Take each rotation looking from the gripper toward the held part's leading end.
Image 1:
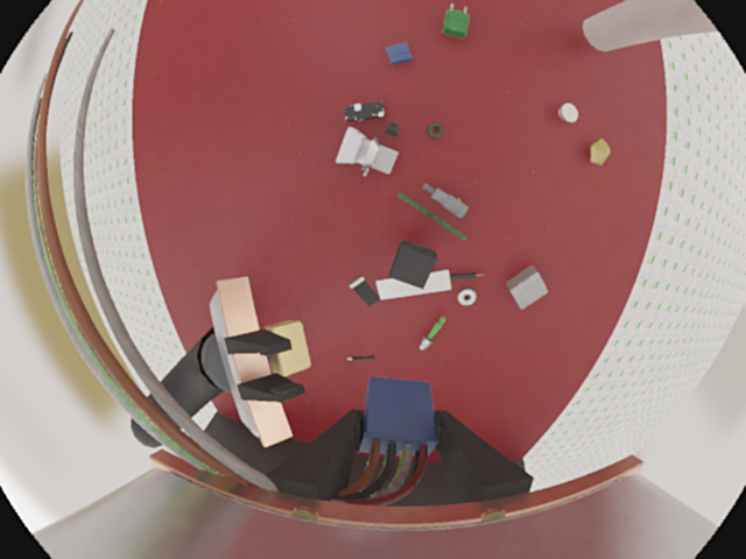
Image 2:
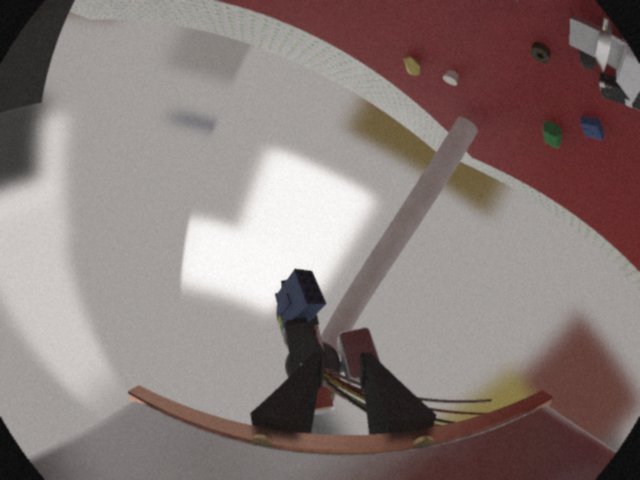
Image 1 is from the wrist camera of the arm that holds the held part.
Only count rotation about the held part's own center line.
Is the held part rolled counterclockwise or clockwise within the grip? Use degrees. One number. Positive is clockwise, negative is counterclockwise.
12
